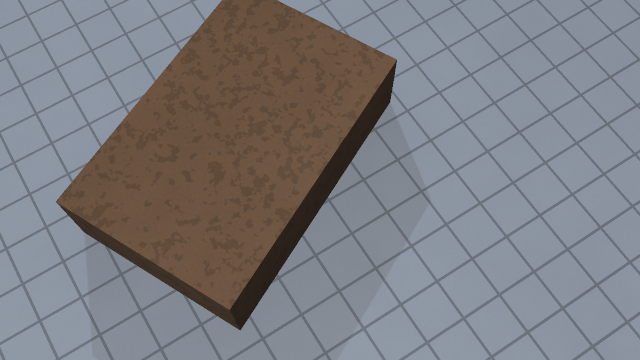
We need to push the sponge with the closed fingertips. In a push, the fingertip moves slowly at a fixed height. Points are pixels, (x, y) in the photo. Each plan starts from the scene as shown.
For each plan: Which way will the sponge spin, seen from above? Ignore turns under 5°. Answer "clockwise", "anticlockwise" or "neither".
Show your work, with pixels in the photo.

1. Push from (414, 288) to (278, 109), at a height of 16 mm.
Center of mass: (239, 147)
Looking along the push, its line passes 18 mm right of the center of mass.
Pushing on the right turns it counterclockwise.
Answer: anticlockwise

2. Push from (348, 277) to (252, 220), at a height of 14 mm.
Center of mass: (239, 147)
Looking along the push, its line passes 19 mm left of the center of mass.
Pushing on the left turns it clockwise.
Answer: clockwise
